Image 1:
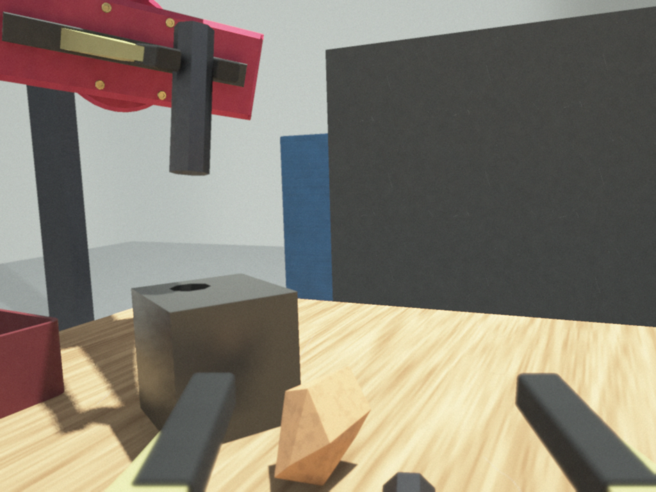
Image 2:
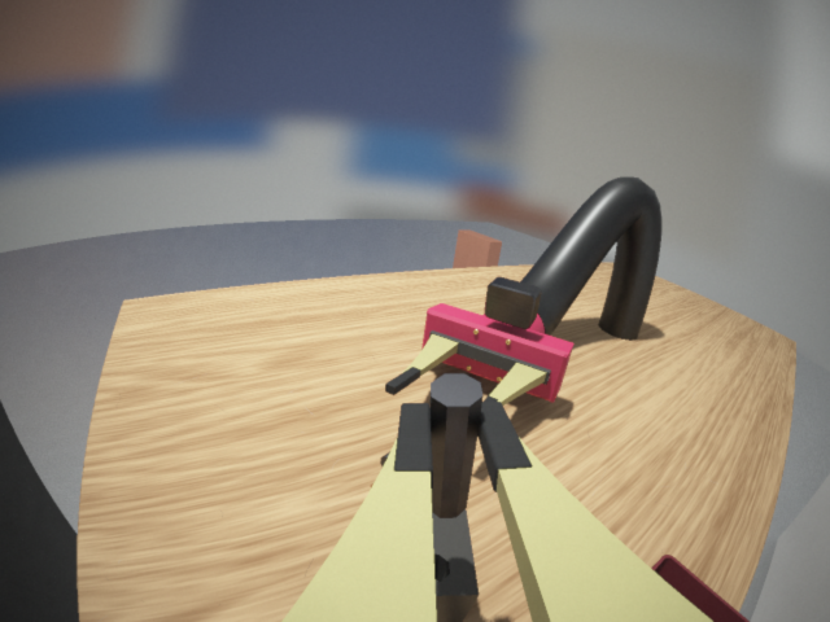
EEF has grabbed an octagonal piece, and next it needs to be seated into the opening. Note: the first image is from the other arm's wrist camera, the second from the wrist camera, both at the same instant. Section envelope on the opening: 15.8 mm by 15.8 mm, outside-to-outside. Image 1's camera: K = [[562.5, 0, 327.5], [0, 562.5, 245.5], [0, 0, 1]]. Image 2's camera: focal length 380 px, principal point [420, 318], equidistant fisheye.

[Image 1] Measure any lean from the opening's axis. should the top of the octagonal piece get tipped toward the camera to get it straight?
yes

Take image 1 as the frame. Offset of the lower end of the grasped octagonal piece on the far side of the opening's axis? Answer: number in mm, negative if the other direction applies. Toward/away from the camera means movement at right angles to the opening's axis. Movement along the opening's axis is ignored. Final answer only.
-3

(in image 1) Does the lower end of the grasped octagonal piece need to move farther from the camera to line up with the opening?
yes

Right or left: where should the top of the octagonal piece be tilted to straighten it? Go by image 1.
left

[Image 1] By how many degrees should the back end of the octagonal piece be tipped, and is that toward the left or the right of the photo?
5°, toward the left.
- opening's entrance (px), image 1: [190, 287]
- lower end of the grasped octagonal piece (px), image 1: [189, 173]
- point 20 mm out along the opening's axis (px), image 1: [187, 239]
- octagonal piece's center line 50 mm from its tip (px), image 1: [193, 48]
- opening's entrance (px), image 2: [432, 567]
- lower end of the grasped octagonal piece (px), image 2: [447, 502]
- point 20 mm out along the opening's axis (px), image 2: [439, 546]
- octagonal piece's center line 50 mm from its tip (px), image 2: [454, 409]
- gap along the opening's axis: 47 mm
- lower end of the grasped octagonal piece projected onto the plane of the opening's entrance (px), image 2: [429, 560]
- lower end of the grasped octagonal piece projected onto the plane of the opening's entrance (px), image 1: [196, 288]
